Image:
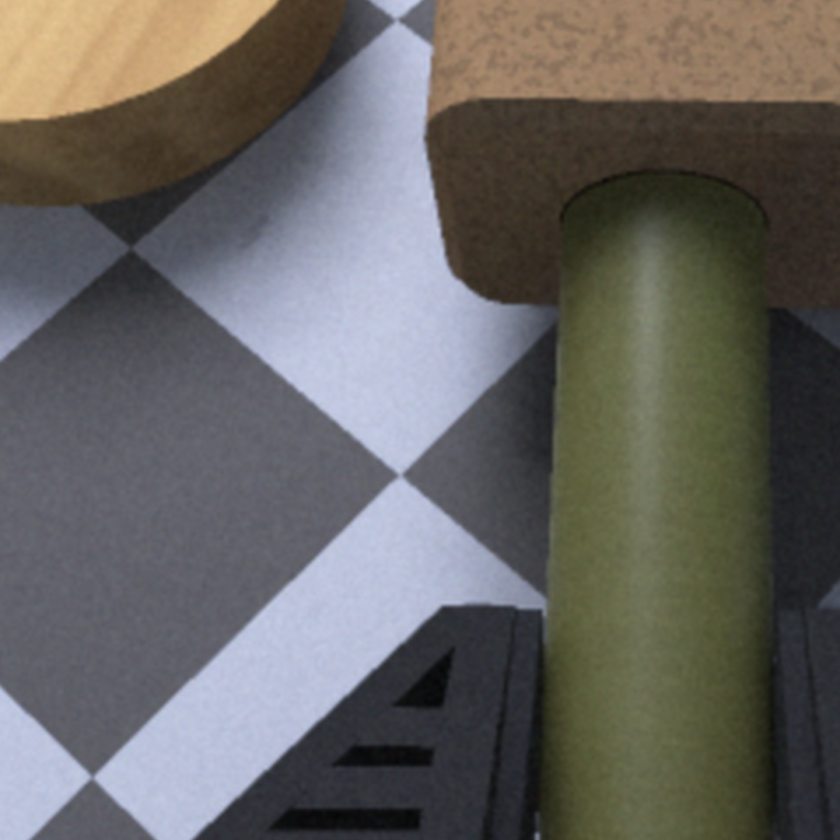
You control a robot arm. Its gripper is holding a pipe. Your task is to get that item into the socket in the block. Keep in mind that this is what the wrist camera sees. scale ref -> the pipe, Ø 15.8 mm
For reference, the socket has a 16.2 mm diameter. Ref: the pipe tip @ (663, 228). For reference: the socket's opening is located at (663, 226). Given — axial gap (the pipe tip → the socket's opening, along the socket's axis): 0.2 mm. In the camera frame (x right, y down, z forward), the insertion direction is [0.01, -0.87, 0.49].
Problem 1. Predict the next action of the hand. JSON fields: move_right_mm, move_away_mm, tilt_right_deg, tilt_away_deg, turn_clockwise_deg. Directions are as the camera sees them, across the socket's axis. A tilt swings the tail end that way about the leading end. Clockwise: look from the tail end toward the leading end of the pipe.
{"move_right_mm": 0.0, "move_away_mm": -0.1, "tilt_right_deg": 0, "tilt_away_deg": 0, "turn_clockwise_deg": 0}
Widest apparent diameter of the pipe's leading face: 203 px
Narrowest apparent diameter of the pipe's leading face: 105 px
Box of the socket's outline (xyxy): [559, 169, 768, 277]
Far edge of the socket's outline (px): (663, 277)
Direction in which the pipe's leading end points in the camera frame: [0.01, -0.87, 0.50]
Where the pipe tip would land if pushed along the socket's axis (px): (663, 226)
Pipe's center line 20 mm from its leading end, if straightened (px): (660, 465)
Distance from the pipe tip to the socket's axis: 0.1 mm
